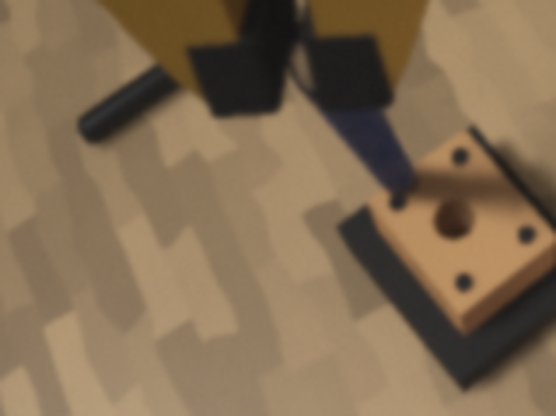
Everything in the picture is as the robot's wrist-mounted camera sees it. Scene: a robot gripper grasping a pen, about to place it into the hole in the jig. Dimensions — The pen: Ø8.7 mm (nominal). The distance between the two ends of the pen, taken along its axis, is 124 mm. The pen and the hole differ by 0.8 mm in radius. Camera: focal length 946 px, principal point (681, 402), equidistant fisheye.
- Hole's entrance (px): (454, 220)
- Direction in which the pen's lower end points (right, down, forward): [-0.19, -0.08, 0.98]
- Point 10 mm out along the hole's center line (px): (451, 205)
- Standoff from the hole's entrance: 2.3 mm
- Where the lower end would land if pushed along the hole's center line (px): (402, 185)
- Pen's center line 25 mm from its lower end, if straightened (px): (389, 138)

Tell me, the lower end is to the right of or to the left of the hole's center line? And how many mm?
10.3 mm left

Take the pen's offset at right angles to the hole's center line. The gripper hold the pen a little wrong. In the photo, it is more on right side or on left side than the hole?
Left side

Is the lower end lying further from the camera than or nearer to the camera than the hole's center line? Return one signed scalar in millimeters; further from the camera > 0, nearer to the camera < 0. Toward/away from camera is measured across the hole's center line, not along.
+12.0

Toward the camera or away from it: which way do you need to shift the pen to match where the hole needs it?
Toward

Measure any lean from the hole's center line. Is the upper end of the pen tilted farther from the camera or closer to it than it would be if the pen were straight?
closer
